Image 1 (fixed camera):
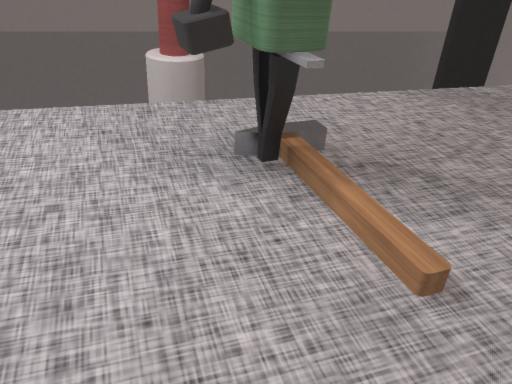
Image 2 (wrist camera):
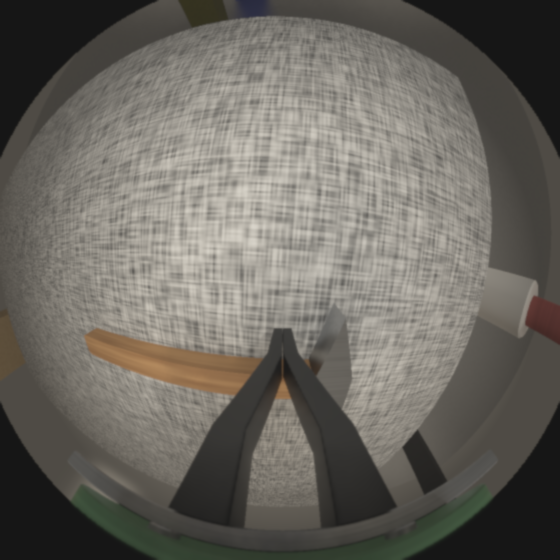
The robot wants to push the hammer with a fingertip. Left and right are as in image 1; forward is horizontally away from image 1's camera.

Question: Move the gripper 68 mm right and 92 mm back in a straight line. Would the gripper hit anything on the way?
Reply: Yes.
